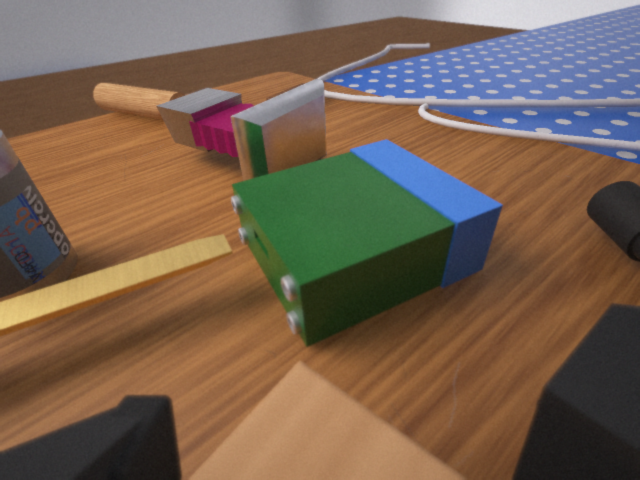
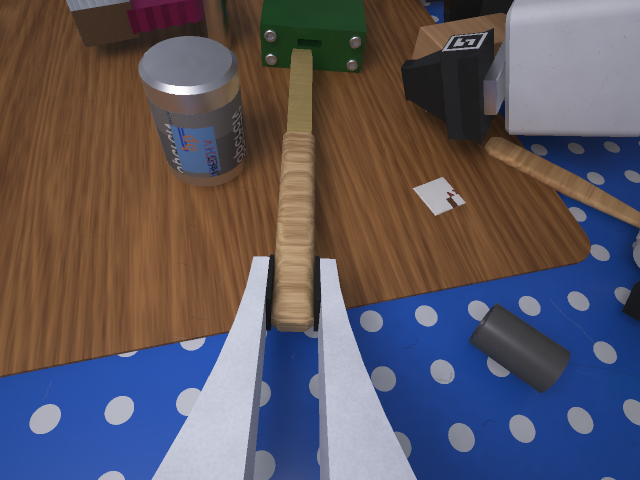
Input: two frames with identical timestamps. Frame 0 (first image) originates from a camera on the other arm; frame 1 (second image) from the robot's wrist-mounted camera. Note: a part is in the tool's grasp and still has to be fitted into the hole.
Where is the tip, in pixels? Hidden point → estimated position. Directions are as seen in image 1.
(228,243)
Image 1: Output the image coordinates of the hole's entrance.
(261,244)
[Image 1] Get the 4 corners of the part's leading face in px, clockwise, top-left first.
(223,234), (232,250), (232,253), (224,236)
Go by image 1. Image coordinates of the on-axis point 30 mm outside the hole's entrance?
(162,277)
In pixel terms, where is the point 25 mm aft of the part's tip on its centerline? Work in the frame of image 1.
(144,271)
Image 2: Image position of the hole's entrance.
(309,43)
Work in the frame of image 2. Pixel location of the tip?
(302,50)
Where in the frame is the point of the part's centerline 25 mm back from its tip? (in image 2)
(301,78)
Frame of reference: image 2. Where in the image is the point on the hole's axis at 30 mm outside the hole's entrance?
(308,75)
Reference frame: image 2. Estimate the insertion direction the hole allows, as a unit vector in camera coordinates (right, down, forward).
[-0.02, -0.82, 0.57]
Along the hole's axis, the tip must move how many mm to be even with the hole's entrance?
9 mm
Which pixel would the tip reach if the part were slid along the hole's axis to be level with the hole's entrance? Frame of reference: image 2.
(302,40)
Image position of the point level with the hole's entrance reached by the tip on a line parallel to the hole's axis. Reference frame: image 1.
(256,234)
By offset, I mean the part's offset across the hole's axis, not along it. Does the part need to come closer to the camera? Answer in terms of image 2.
No.
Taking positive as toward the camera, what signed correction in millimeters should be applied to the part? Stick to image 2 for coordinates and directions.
-1 mm
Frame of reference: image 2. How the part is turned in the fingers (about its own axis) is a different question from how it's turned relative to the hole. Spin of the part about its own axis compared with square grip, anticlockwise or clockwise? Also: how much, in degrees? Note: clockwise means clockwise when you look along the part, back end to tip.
0.0°
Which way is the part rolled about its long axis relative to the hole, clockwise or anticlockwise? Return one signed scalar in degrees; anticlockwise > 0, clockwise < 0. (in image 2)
0.0
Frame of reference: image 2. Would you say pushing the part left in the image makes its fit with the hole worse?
Yes
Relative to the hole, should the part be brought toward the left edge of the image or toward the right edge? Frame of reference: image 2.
It should be brought toward the right edge.
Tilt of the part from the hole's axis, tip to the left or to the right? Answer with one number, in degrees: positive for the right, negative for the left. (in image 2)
0.0
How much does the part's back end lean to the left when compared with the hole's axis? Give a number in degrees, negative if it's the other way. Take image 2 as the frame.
0.0
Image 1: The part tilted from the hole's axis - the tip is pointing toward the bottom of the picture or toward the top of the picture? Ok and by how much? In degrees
0.1° up
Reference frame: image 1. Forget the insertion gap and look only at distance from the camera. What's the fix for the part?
Move it toward the camera.
